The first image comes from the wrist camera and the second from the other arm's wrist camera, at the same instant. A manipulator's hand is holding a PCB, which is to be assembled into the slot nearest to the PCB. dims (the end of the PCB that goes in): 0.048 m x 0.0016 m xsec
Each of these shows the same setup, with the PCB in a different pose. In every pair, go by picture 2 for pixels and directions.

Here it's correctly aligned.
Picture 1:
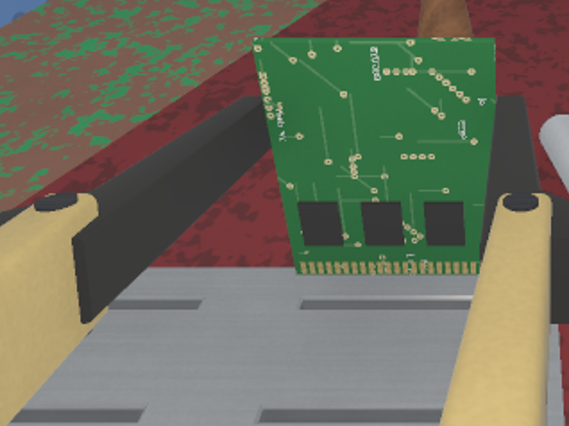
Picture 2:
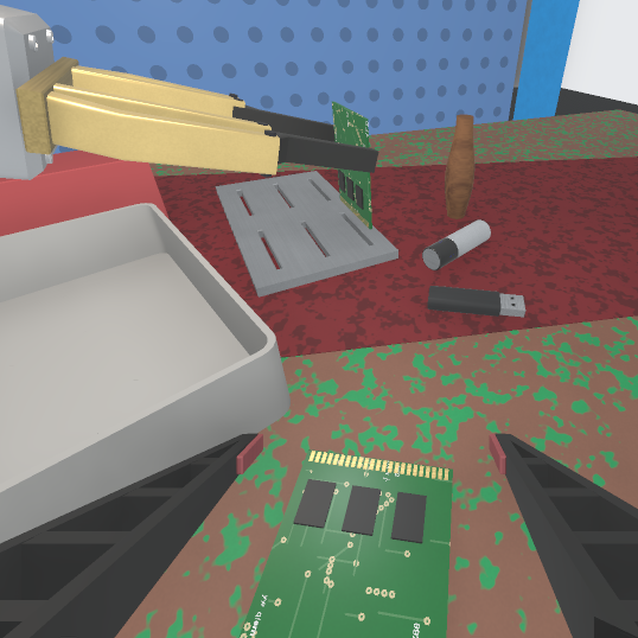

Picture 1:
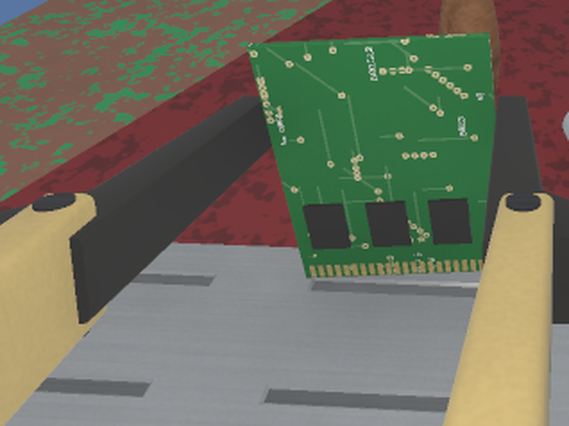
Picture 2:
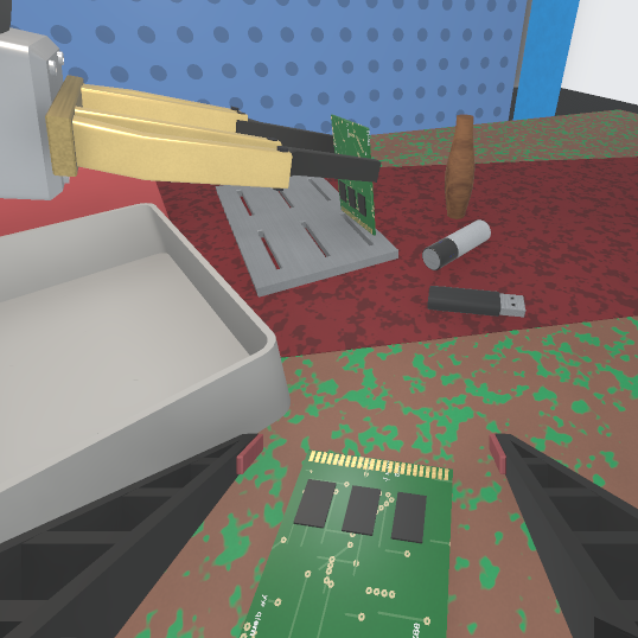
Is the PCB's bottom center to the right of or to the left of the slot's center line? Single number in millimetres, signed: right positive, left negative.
1
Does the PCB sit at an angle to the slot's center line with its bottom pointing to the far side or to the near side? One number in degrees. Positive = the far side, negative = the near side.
-3
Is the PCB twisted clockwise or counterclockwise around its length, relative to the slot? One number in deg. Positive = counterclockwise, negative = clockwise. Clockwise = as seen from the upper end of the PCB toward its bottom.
3
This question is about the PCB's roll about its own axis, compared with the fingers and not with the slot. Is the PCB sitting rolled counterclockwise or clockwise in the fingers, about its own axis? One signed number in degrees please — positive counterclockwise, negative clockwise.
0
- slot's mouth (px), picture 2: x=356, y=227
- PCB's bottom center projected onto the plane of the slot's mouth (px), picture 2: x=357, y=225

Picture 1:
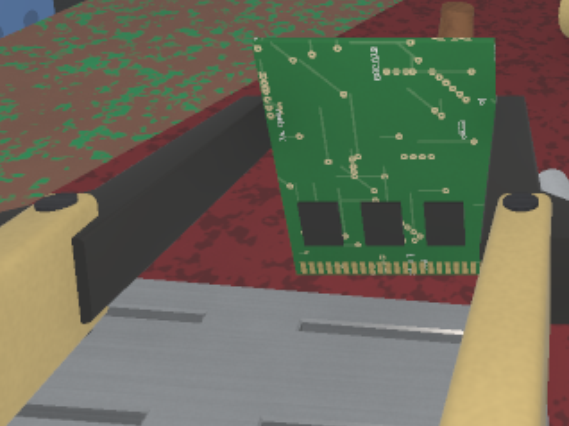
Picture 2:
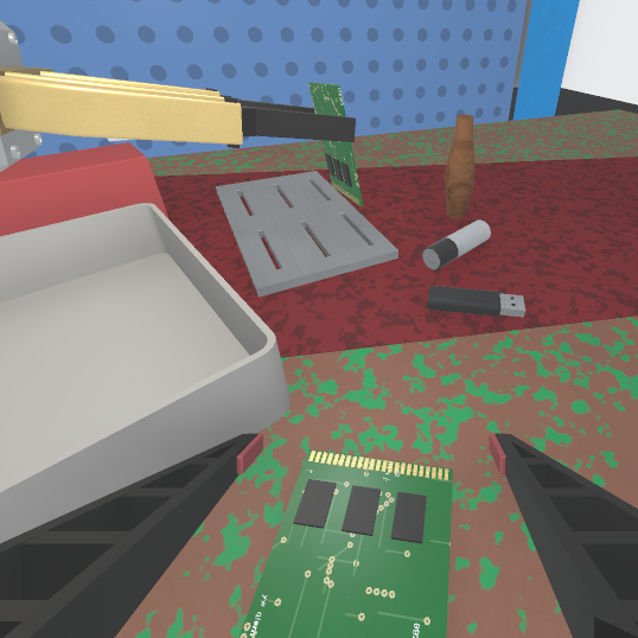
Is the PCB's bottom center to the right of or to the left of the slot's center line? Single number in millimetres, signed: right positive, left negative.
-4
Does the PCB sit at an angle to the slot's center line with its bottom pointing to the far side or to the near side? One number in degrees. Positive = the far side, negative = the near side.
-4
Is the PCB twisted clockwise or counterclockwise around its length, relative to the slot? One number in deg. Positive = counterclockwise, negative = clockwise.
0
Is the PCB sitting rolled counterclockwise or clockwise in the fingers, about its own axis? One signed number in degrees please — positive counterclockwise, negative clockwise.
0
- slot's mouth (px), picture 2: x=356, y=227
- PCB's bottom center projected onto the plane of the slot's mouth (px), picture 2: x=349, y=229

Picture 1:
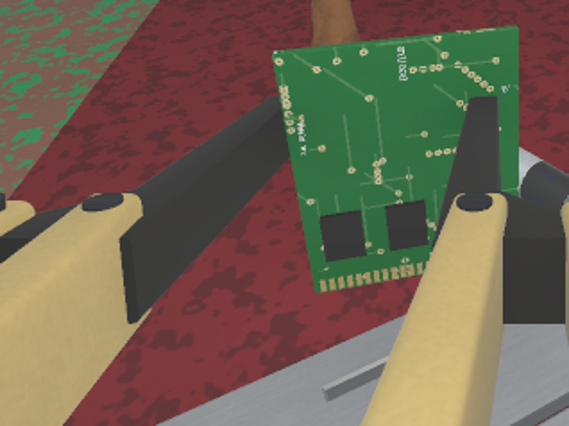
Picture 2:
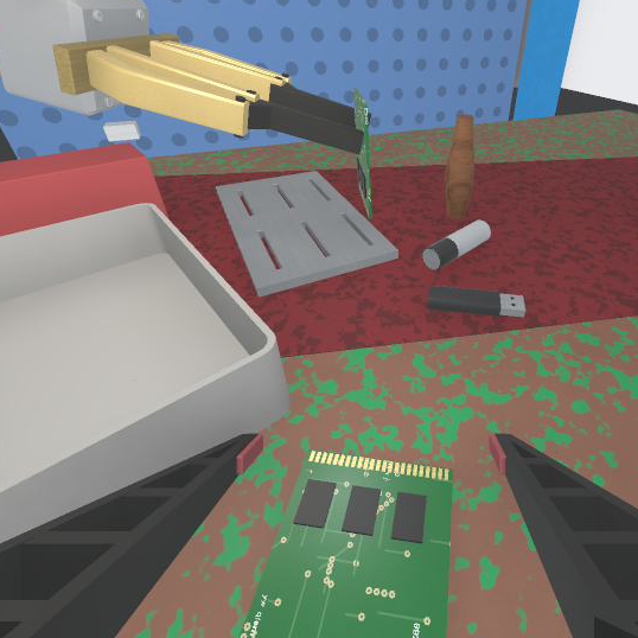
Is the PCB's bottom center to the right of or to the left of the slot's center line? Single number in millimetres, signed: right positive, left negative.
7
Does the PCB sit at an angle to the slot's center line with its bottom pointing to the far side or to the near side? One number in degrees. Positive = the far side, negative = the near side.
0
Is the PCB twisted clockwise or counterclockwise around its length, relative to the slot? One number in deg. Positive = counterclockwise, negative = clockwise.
-16
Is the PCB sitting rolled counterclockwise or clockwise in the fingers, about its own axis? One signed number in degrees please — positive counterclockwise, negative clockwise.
13
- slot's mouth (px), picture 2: x=356, y=227
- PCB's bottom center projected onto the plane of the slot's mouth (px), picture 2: x=366, y=226

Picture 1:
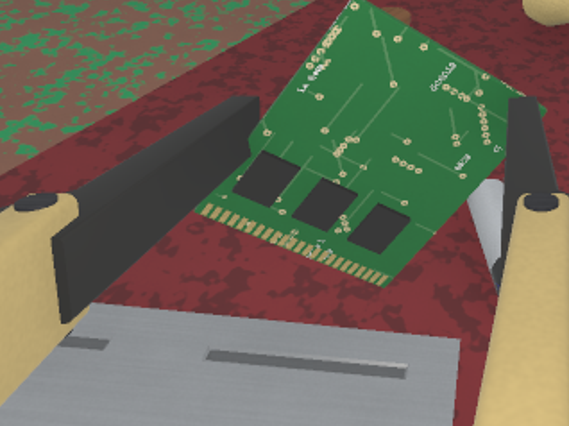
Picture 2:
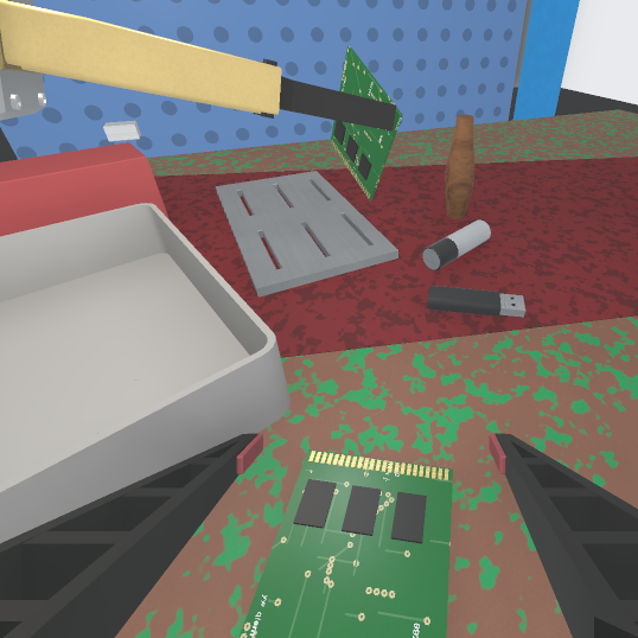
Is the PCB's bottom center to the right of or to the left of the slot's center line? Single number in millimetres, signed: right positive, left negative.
-1
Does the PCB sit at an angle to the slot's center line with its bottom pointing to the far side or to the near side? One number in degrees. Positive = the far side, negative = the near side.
28
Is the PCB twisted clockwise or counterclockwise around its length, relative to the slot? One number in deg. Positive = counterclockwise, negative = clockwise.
9
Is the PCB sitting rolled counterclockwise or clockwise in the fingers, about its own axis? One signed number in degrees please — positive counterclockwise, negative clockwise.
11
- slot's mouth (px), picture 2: x=356, y=227
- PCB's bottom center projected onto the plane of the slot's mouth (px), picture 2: x=354, y=225
